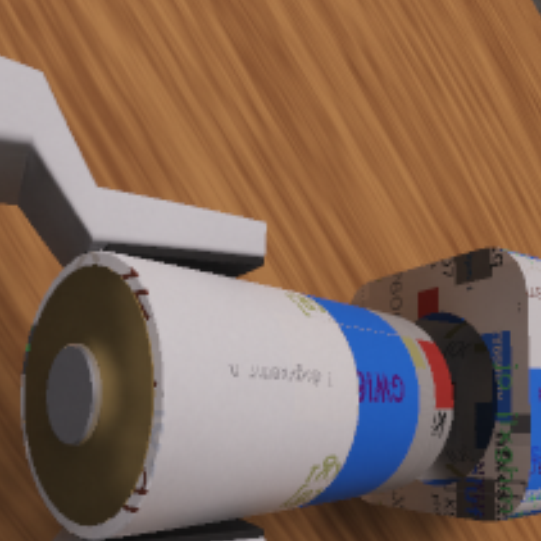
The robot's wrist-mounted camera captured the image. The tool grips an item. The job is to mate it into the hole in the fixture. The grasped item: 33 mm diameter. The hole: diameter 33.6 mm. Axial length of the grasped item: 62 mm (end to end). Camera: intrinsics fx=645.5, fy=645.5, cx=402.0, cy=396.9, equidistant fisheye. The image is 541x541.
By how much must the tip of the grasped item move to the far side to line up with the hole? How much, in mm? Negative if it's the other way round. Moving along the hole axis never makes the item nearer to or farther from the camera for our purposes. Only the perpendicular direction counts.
-3
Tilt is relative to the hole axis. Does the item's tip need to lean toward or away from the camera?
It needs to lean toward the camera.
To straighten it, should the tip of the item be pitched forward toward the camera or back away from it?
The tip should be pitched forward toward the camera.
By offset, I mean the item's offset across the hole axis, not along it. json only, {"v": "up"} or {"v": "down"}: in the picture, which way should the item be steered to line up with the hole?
{"v": "up"}
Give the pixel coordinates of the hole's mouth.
[434, 398]
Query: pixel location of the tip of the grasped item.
[374, 402]
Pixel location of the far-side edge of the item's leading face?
[305, 401]
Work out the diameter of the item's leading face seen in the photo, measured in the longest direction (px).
178
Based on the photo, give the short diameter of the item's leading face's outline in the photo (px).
148
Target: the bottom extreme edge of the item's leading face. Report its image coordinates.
[372, 491]
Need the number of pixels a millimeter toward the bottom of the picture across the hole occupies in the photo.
5.2
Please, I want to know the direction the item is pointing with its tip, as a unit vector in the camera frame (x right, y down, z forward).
[0.52, 0.02, 0.86]
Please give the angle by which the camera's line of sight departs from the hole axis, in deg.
49.3
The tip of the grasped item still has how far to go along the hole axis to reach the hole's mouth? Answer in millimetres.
12 mm
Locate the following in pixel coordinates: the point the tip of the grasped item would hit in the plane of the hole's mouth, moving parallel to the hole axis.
[425, 403]
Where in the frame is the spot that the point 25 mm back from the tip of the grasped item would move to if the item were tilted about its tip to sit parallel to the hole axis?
[249, 400]
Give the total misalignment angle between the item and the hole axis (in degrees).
21.0
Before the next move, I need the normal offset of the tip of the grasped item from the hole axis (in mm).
3
